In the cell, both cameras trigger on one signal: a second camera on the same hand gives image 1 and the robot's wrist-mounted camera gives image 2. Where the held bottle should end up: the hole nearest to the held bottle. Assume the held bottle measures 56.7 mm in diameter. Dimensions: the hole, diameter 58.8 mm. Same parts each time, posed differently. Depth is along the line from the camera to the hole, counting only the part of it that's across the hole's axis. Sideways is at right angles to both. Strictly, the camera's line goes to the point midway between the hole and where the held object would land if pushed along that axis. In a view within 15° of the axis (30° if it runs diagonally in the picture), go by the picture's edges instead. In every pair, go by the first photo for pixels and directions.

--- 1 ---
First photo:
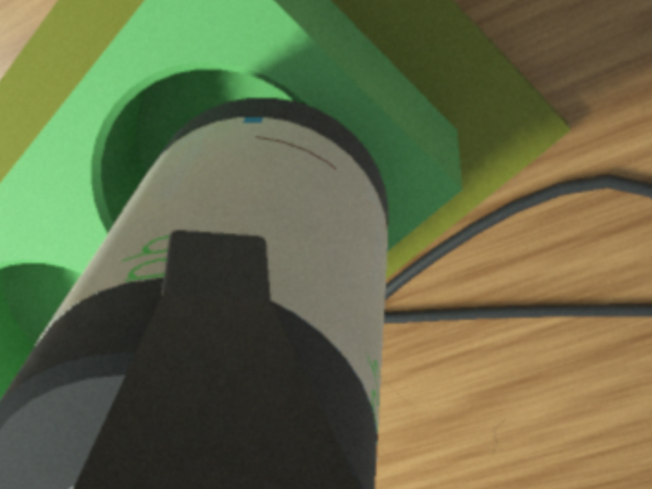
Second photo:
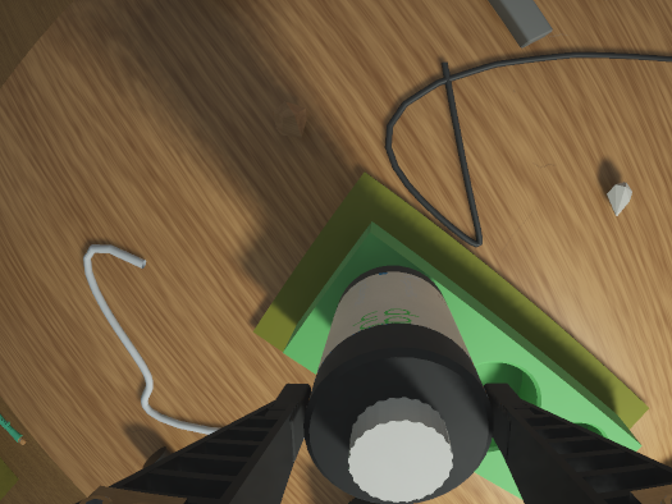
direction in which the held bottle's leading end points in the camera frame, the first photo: [0.17, -0.54, 0.83]

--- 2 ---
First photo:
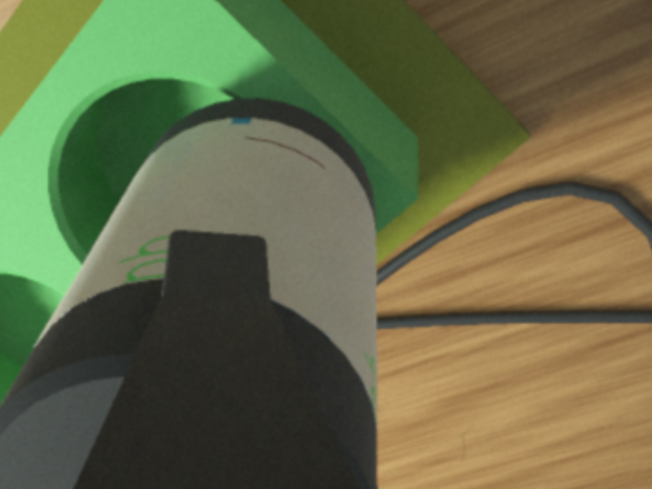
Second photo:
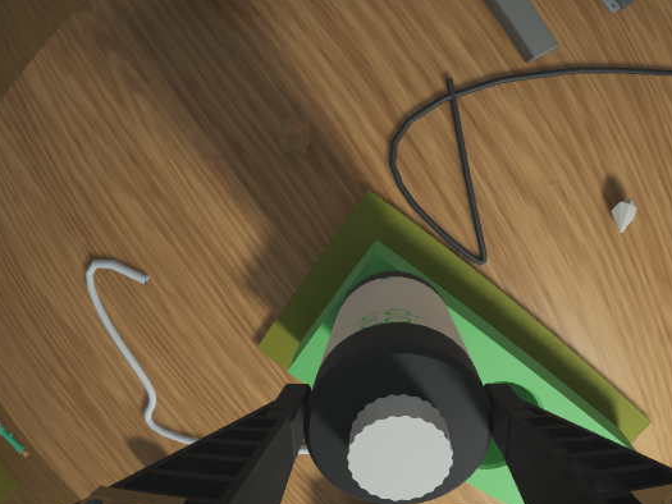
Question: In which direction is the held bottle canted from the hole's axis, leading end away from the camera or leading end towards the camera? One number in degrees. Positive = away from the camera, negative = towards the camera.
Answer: 1
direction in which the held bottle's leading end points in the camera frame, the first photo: [0.14, -0.54, 0.83]

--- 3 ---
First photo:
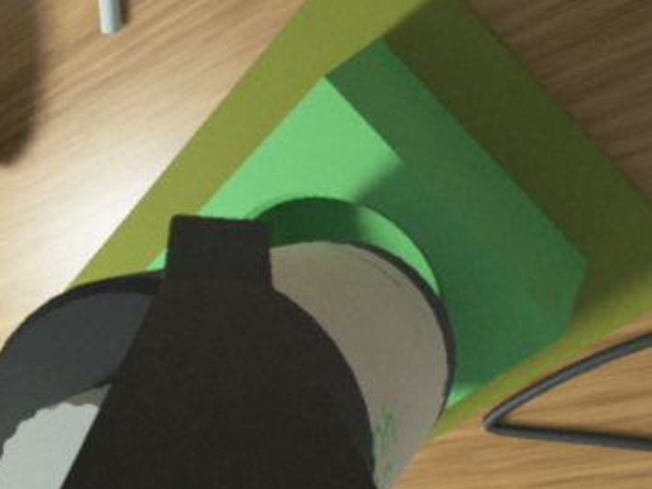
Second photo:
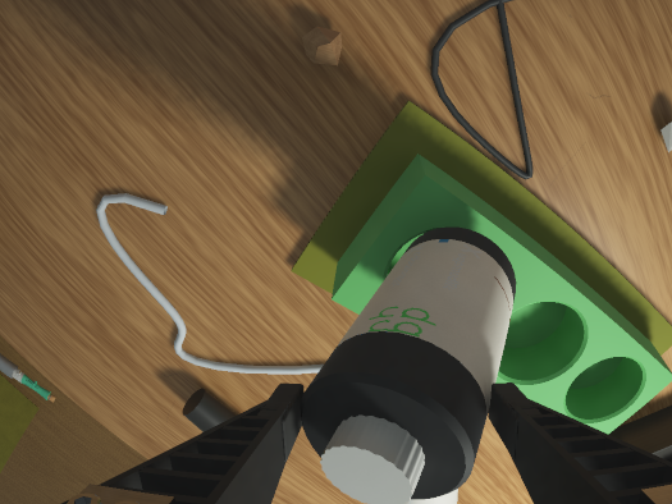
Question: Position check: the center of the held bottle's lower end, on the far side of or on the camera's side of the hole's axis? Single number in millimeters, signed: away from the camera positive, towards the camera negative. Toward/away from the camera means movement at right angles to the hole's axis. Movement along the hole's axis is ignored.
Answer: 0.7
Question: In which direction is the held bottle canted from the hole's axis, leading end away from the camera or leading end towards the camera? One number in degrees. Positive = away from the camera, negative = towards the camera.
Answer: 19
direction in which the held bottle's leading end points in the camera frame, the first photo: [0.38, -0.15, 0.91]

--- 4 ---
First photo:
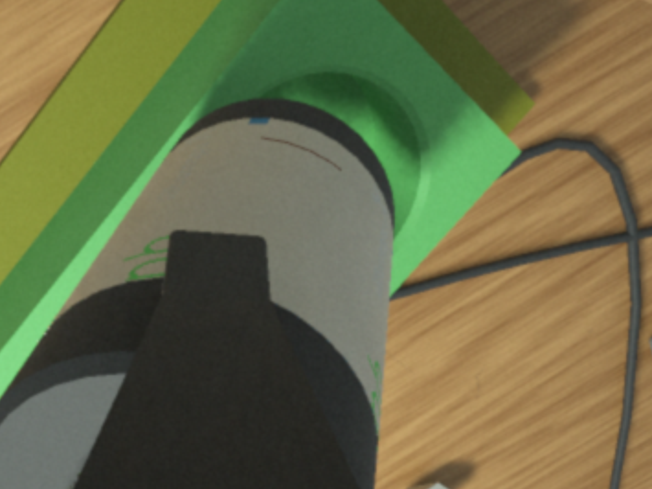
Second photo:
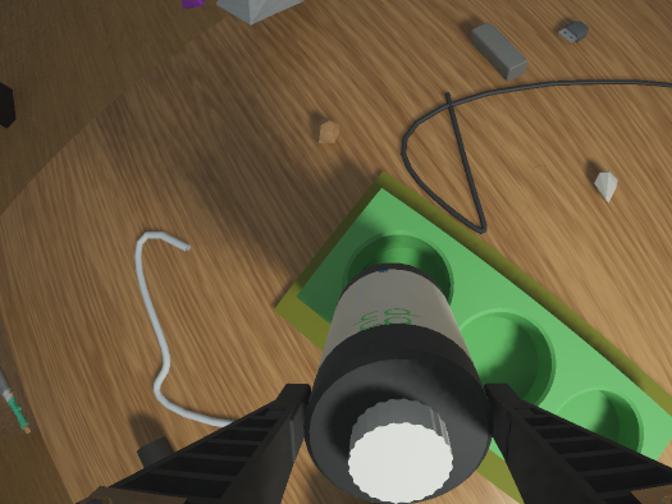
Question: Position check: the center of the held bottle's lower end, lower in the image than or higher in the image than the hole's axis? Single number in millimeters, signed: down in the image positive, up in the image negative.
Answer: -2.1
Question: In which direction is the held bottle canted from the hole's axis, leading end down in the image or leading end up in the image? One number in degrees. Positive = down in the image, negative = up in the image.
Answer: -4
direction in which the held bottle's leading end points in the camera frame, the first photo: [0.19, -0.53, 0.82]

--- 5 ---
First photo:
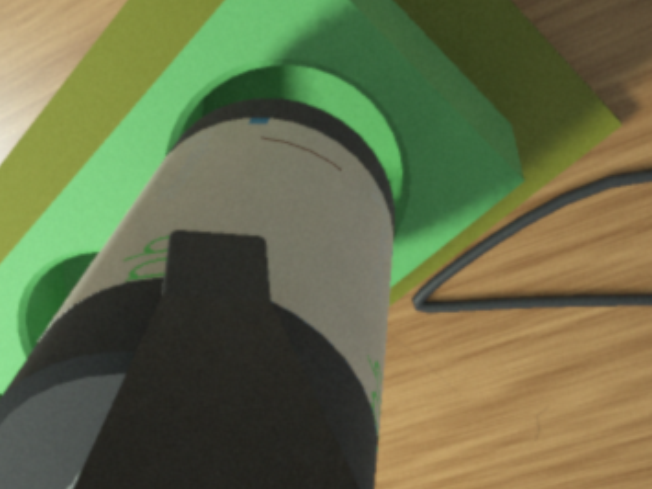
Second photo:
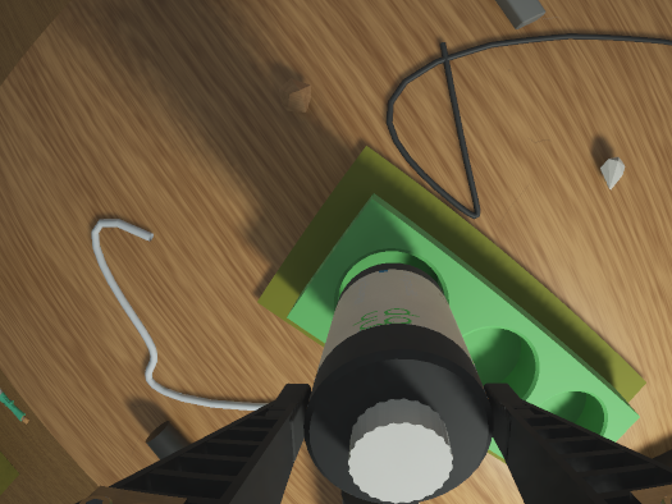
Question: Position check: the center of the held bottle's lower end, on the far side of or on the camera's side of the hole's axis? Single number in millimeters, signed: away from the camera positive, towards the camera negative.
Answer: 0.0
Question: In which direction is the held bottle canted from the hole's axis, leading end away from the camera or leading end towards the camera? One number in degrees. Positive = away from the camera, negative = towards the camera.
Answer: 0
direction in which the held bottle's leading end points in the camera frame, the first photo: [0.19, -0.53, 0.82]
